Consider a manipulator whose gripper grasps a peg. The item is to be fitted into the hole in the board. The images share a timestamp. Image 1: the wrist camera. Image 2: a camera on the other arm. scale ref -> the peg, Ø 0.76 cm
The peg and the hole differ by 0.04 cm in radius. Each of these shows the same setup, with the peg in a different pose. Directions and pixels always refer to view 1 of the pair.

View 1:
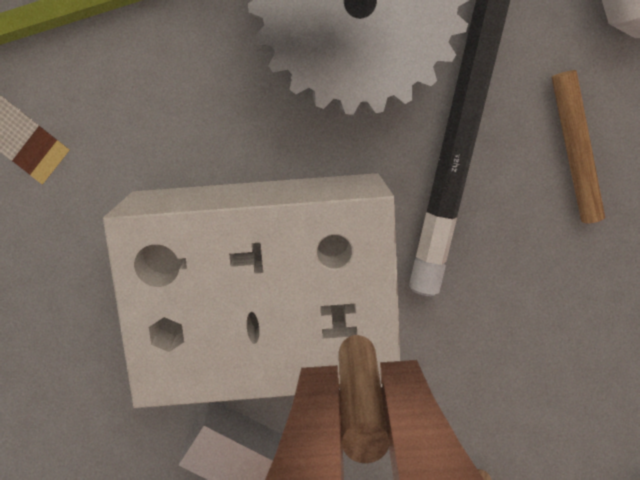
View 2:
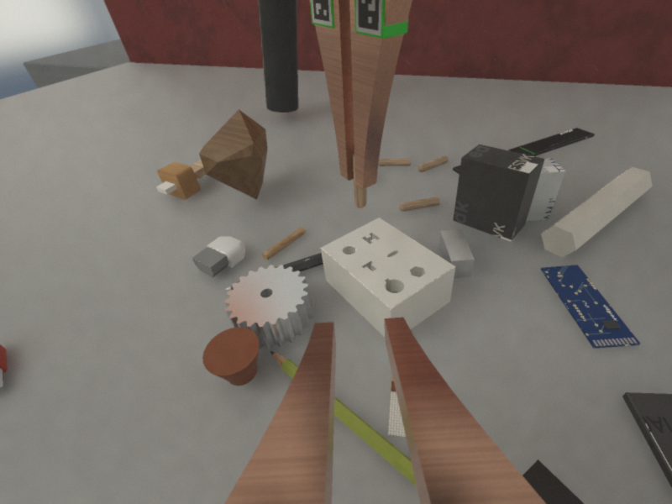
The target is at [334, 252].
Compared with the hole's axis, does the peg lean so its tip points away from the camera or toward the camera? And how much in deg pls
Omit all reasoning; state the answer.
1 degree toward
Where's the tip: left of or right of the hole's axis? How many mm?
0.5 mm right
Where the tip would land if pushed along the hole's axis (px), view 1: [346, 301]

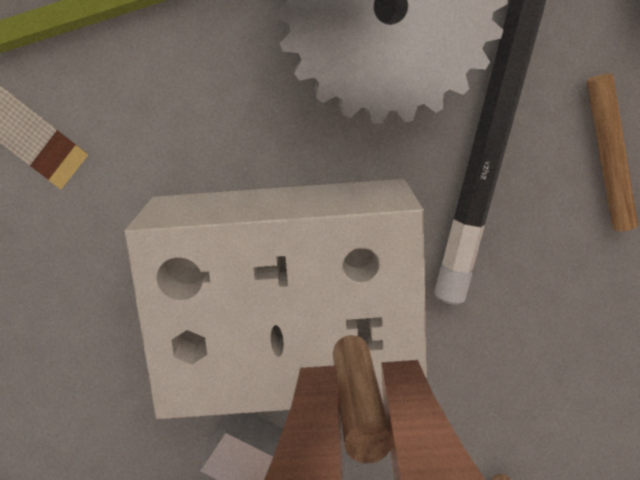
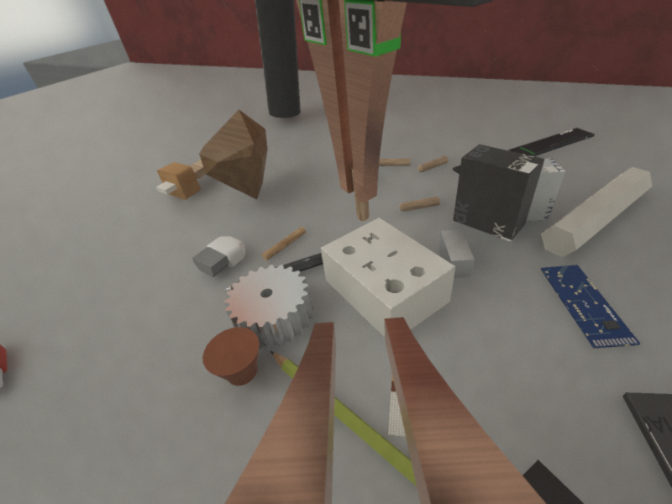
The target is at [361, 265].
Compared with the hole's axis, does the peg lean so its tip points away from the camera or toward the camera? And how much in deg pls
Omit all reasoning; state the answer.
1 degree away
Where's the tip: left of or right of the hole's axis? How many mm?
5.7 mm left
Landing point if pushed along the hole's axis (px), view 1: [343, 304]

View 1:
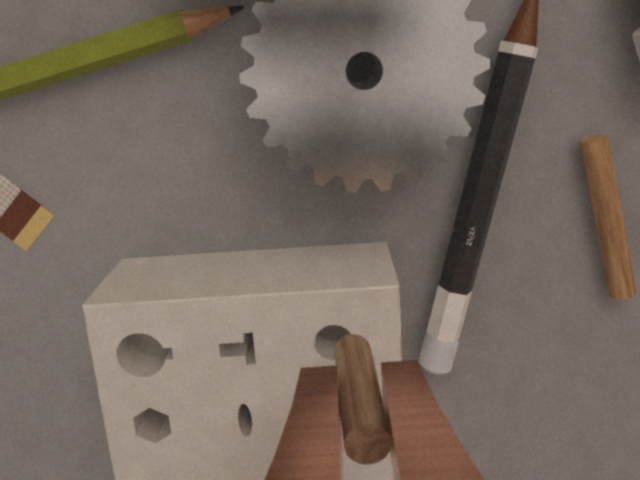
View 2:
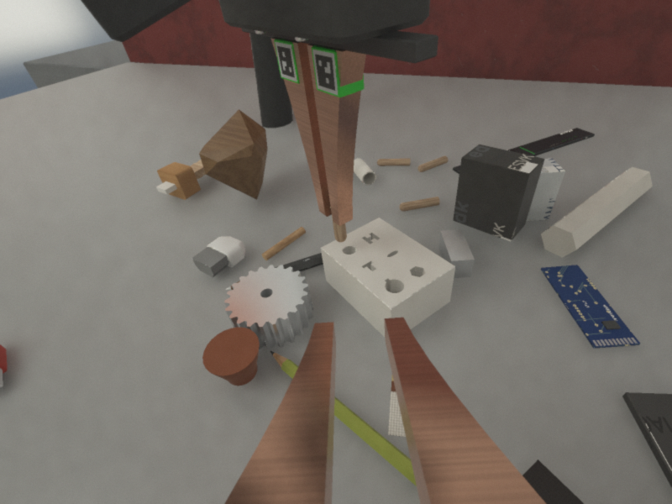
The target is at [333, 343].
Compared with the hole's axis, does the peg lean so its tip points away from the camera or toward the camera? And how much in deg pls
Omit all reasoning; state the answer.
1 degree toward
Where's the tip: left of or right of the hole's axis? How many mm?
3.8 mm right
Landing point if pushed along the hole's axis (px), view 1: [350, 330]
